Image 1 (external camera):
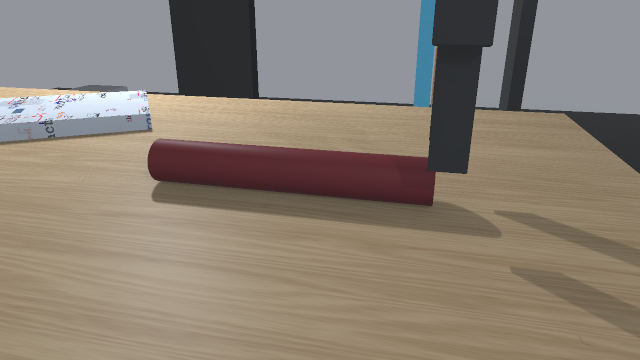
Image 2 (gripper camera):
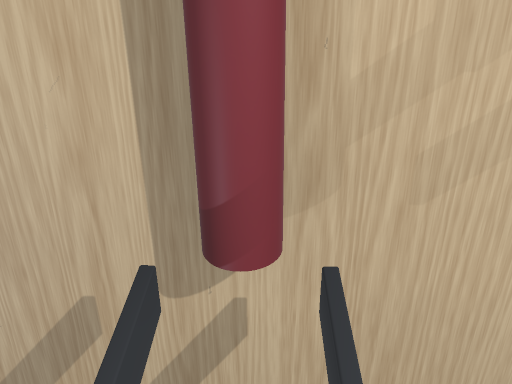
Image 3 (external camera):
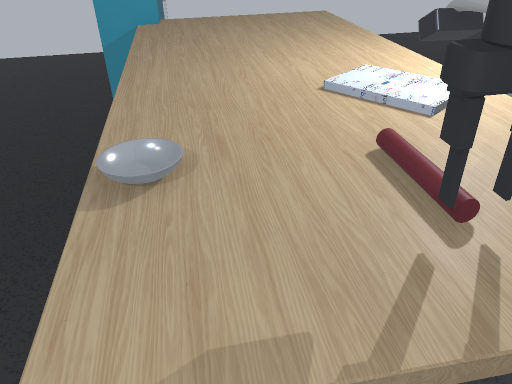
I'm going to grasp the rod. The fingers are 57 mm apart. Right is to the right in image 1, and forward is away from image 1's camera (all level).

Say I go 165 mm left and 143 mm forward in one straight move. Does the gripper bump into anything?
No
